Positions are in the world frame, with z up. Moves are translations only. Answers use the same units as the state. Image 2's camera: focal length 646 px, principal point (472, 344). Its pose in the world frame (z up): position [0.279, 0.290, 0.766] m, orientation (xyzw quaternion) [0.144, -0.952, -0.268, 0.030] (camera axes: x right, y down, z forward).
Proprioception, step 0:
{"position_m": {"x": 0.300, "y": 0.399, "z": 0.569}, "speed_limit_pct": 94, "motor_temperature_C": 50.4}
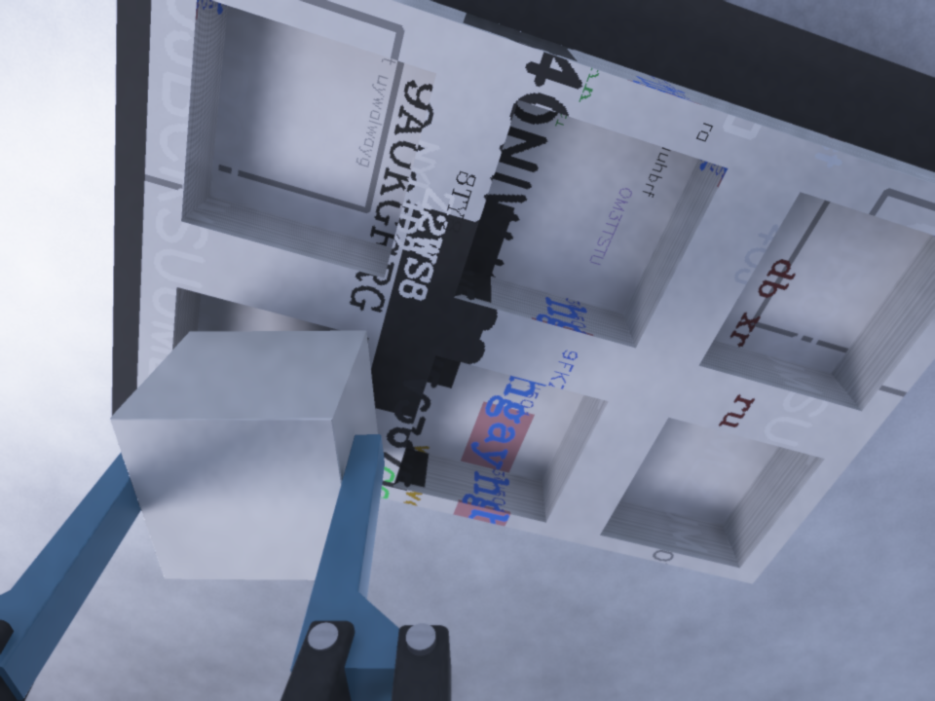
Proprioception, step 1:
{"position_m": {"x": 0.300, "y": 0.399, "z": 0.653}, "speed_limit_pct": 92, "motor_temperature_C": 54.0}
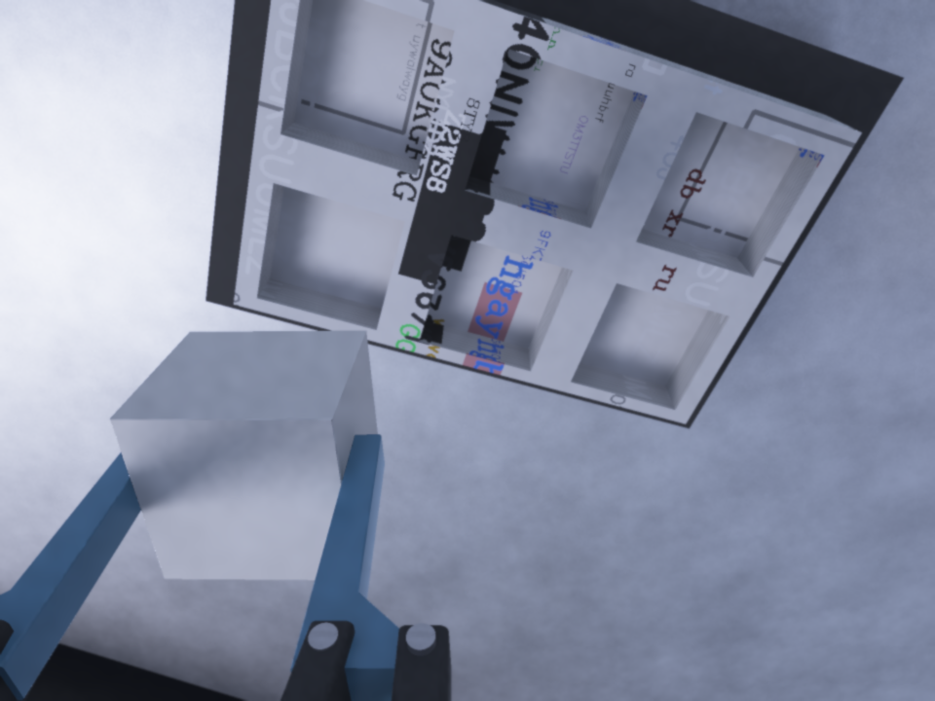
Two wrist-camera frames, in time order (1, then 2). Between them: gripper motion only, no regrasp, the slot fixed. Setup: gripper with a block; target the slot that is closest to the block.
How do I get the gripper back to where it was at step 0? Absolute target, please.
{"x": 0.300, "y": 0.399, "z": 0.569}
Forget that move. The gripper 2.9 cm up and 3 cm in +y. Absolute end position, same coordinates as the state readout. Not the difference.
{"x": 0.300, "y": 0.429, "z": 0.682}
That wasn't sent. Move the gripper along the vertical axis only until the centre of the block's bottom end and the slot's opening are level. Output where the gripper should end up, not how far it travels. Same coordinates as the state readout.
{"x": 0.300, "y": 0.399, "z": 0.565}
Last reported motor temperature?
54.0 C
